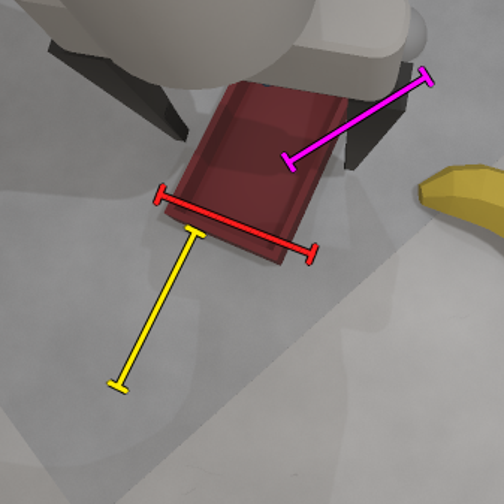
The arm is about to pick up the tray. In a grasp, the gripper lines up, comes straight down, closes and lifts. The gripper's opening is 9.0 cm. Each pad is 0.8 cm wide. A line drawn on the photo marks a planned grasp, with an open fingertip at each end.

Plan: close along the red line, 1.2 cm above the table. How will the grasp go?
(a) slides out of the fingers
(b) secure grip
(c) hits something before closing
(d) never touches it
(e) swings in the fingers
b
